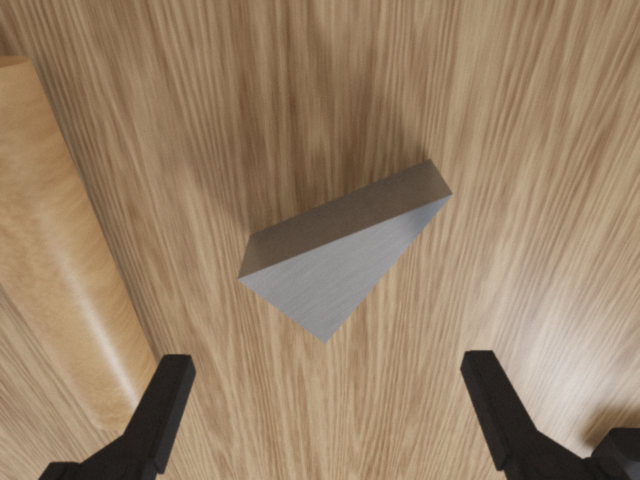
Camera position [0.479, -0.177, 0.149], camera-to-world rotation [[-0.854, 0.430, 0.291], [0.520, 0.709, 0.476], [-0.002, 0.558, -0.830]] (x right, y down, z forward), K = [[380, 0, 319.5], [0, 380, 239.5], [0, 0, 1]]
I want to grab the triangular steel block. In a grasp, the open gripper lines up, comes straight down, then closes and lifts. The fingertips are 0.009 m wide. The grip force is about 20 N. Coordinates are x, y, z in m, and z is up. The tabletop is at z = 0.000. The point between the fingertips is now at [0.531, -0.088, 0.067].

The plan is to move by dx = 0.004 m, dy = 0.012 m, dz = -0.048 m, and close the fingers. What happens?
It slips out as the fingers close.

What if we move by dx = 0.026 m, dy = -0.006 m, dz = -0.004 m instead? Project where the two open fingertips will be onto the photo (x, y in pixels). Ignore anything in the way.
[130, 369] and [380, 366]

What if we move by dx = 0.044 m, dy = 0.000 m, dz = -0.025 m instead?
[131, 349] and [341, 346]

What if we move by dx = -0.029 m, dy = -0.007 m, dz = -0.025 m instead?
[262, 266] and [511, 262]

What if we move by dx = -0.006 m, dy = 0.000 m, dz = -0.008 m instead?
[212, 338] and [470, 335]
